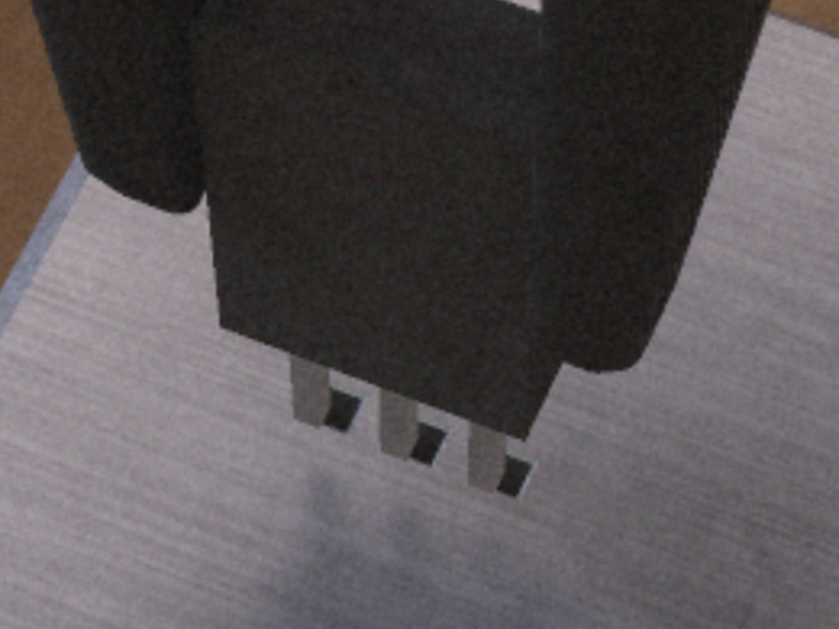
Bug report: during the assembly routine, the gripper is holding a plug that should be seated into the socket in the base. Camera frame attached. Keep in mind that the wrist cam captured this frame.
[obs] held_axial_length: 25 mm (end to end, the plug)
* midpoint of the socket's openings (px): (420, 438)
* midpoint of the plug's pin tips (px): (398, 445)
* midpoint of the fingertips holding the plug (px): (377, 237)
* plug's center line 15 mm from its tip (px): (395, 213)
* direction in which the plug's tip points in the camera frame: [0.01, 0.36, 0.93]
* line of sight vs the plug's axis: 30 degrees
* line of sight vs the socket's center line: 30 degrees
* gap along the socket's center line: 2.7 mm
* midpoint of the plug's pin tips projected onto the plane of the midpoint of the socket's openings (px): (398, 480)
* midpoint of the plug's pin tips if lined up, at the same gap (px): (421, 402)
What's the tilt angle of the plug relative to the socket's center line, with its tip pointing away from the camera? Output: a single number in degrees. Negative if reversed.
0
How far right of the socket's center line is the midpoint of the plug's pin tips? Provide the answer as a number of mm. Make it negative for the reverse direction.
-0.8
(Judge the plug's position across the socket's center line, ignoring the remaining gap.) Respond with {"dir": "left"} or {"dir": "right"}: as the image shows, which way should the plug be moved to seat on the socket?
{"dir": "right"}
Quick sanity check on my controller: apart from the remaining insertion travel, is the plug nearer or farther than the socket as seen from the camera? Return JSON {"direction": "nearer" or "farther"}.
{"direction": "nearer"}
